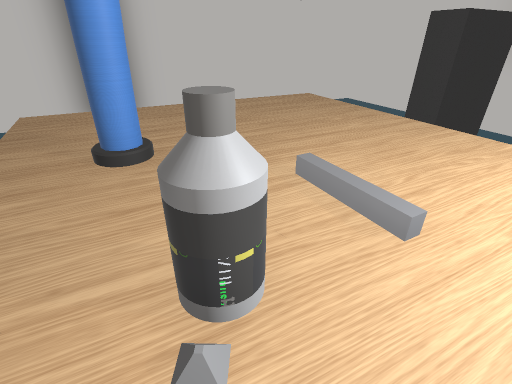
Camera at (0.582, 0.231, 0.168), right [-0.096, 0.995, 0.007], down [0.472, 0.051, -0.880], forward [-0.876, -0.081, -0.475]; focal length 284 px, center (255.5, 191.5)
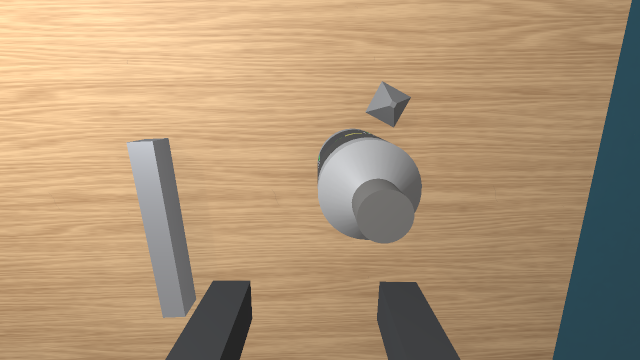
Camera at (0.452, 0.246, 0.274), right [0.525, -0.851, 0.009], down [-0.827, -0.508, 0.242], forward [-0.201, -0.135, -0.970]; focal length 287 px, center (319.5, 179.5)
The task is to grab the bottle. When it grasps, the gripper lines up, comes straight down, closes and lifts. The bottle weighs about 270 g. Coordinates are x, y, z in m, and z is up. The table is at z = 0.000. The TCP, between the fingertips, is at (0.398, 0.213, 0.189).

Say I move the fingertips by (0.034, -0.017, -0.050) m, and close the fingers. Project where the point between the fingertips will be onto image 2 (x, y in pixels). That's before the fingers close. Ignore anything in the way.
(380, 198)

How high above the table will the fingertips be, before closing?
0.138 m

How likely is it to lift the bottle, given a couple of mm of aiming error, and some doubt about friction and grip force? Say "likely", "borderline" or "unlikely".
likely

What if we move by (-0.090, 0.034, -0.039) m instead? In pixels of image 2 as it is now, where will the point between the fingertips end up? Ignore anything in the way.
(170, 349)

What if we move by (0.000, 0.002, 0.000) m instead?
(309, 295)
